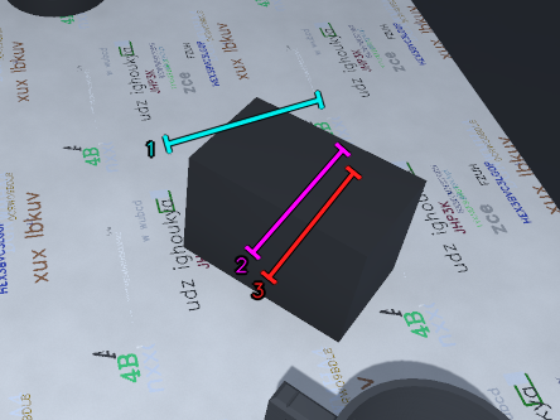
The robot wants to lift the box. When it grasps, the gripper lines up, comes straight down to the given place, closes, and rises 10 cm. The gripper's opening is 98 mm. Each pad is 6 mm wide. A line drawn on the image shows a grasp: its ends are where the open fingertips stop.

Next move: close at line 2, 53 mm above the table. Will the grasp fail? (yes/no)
no
